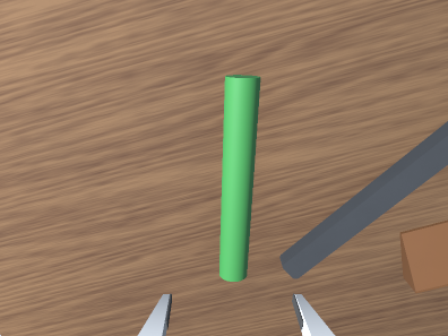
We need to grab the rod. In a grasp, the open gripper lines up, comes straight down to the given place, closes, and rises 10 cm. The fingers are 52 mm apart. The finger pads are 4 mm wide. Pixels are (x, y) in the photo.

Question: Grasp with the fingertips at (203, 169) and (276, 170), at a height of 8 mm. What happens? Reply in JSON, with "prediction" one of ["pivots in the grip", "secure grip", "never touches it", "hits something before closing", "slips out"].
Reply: {"prediction": "secure grip"}
